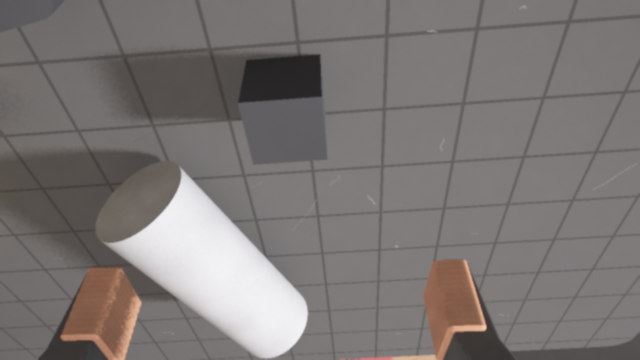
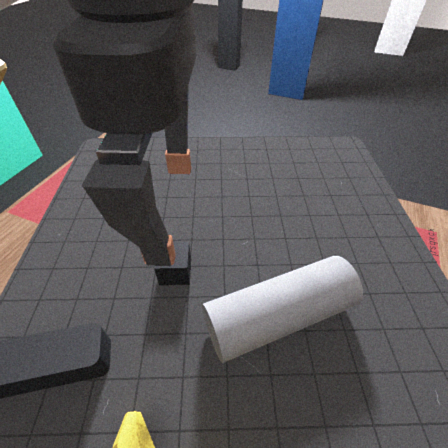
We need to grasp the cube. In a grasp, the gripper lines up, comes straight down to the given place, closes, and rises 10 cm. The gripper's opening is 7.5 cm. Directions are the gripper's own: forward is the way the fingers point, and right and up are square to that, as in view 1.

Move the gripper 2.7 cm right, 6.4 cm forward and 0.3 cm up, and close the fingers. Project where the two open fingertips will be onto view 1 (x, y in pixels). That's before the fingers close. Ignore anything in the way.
[258, 120] and [470, 116]

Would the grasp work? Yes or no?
No
